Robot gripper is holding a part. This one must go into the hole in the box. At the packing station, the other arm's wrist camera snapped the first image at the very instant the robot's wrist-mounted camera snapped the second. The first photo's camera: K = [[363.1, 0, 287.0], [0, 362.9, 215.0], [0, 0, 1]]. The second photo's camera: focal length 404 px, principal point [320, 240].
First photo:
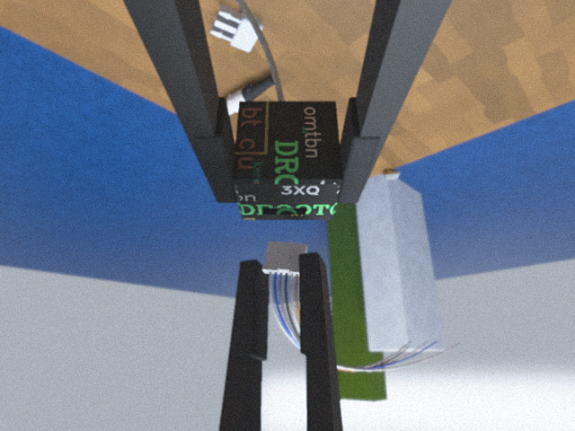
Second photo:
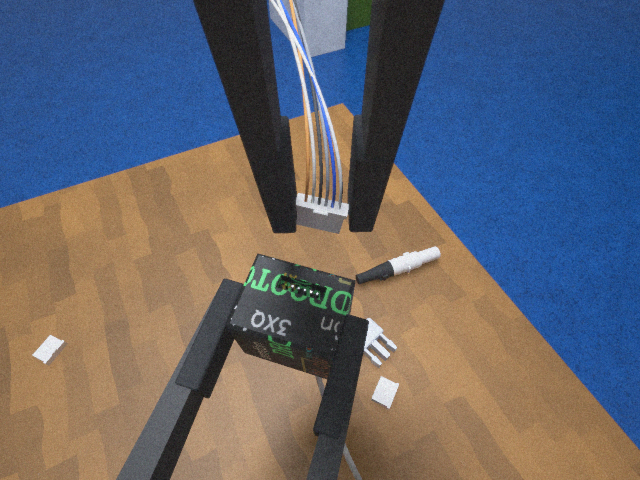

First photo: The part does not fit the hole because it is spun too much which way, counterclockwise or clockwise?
counterclockwise
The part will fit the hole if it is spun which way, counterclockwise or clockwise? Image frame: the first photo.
clockwise
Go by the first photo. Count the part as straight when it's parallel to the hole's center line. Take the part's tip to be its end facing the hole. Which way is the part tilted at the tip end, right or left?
Right
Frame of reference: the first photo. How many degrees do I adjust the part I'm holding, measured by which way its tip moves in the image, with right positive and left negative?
-7°
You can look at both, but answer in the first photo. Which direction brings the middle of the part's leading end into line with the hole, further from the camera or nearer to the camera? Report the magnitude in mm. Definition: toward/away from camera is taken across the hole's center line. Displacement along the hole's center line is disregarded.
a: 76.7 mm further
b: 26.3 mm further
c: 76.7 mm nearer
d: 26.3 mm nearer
d
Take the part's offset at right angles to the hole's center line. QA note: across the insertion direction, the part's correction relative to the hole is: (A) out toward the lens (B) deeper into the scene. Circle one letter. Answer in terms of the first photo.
A
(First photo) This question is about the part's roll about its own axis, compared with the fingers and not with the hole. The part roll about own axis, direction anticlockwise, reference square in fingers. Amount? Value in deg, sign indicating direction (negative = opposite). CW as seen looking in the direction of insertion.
-11
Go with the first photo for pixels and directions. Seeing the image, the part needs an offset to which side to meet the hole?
The left
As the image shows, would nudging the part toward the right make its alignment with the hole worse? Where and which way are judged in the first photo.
Yes
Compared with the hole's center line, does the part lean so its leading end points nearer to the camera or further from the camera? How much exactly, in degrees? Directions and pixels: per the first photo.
Nearer, 2°
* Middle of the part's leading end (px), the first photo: [287, 244]
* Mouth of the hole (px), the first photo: [283, 211]
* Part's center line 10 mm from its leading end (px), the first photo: [285, 264]
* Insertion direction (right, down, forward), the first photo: [0.00, -0.88, 0.47]
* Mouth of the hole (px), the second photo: [301, 287]
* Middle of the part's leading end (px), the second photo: [317, 224]
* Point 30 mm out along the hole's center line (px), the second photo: [296, 250]
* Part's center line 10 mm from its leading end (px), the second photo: [320, 210]
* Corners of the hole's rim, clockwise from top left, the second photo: [280, 274], [327, 287], [322, 301], [275, 287]
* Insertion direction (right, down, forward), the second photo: [0.01, 0.49, 0.87]
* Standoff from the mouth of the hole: 3.5 mm
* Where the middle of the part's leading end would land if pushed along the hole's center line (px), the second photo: [318, 228]
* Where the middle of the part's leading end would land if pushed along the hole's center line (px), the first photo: [287, 237]
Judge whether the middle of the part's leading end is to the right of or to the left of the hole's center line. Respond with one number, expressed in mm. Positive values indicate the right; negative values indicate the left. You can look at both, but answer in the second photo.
8.2
